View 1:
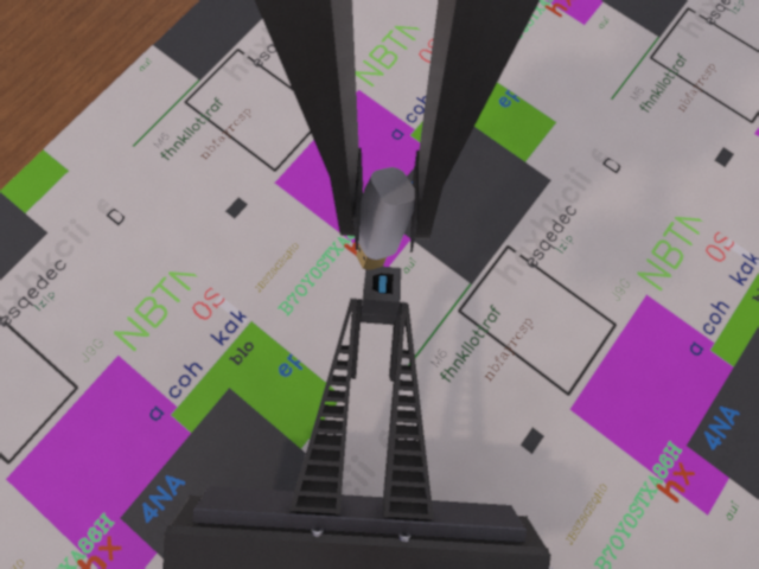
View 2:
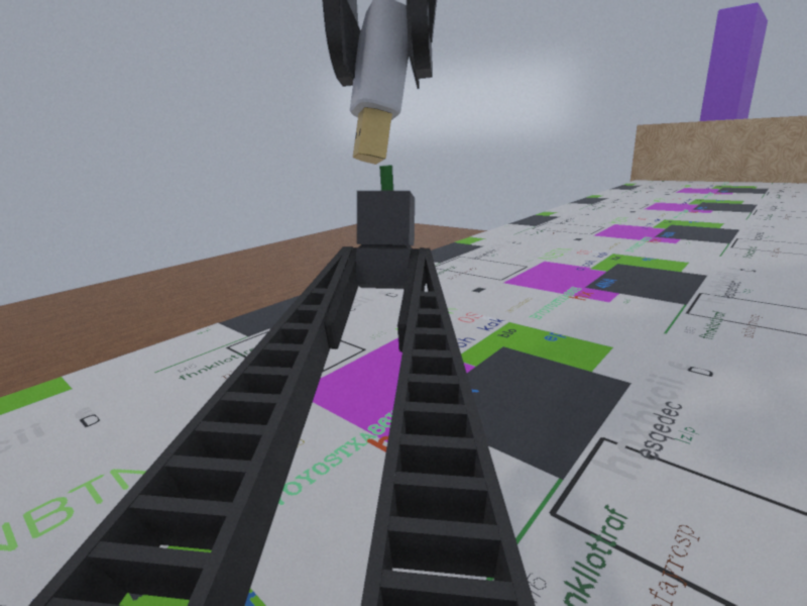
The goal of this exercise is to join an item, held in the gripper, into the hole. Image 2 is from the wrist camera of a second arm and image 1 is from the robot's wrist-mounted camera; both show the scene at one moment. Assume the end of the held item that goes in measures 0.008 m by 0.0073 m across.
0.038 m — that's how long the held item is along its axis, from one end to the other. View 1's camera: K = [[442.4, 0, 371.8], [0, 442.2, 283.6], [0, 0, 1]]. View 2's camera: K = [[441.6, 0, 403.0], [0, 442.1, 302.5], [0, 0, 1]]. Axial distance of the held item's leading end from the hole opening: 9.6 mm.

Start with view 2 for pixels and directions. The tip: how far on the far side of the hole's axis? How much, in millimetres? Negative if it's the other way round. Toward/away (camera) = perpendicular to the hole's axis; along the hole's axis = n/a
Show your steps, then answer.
View 2: tip at (368, 159), hole at (387, 194)
View 1: tip at (368, 260), hole at (382, 283)
Let g be the gap along the axis, d the offset away from view 2's camera, and s the offset to the right in view 2
s ≈ -5.1 mm
In view 2 it looks 8.9 mm out along the axis: 0.99 g - 0.13 d = 8.9
In view 1 it looks 6.8 mm out along the axis: 0.45 g + 0.85 d + 0.27 s = 6.8
Solving: g = 9.6 mm, d = 4.5 mm
So: 4.5
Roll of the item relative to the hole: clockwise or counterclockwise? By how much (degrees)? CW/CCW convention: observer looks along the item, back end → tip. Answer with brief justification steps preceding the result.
Across its tip, its midline runs from (355, 156) to (381, 162)
Matched to the hole, that would run from (354, 157) to (381, 160)
So it's rolled about 28° counterclockwise
So: counterclockwise, 28 deg
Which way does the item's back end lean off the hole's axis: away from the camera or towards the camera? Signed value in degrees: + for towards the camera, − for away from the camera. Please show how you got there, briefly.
Tip at (368, 159)
30 mm back along its center line: (383, 43)
If it were straight, that would be at (369, 39)
The difference has a component of 2.5 px away from the camera
At about 1.83 px/mm, that's 2.5 / 1.83 = 1.4 mm
Its back end leans asin(1.4 / 30) = 3° that way, so its tip points towards the camera
So: -3
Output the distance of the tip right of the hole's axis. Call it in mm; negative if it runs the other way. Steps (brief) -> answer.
Tip at (368, 159), hole at (387, 194)
Gap along the axis ≈ 9.6 mm
Pushed straight in, it lands at (367, 196)
Its miss has a component of 19.6 px left
Scale that way ≈ 3.81 px/mm
Offset = 19.6 / 3.81 = 5.1 mm
So: -5.1
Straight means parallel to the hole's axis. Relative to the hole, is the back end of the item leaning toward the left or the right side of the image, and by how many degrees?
Toward the right side, 7 degrees
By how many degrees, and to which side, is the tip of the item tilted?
7° to the left
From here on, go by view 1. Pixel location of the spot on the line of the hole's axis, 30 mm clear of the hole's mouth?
(391, 238)
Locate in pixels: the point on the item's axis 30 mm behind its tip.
(387, 203)
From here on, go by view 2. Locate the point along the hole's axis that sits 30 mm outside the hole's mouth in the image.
(389, 72)
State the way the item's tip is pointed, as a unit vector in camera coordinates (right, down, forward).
[-0.14, 0.99, 0.06]
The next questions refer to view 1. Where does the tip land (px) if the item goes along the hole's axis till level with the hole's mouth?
(367, 273)
